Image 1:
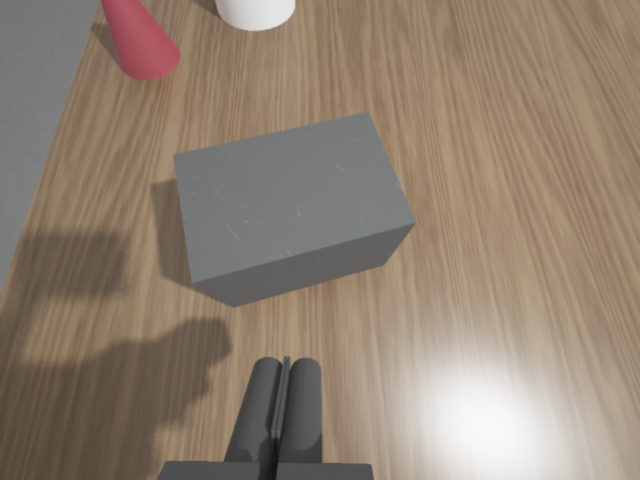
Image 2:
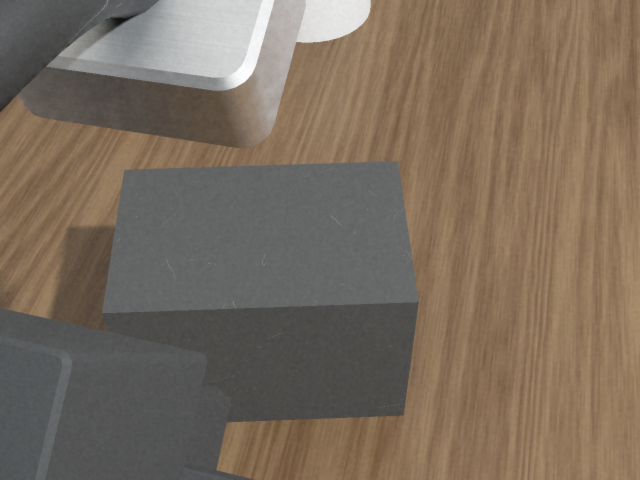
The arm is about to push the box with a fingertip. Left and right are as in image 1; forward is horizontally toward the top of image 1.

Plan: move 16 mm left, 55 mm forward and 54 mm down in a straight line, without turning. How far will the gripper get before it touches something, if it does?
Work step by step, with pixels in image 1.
Path of the gripper's tip: [287, 383] to [272, 274]
Height above the table: 93 mm to 40 mm
After 58 mm, a finger hits the box at [258, 275].
Answer: About 58 mm
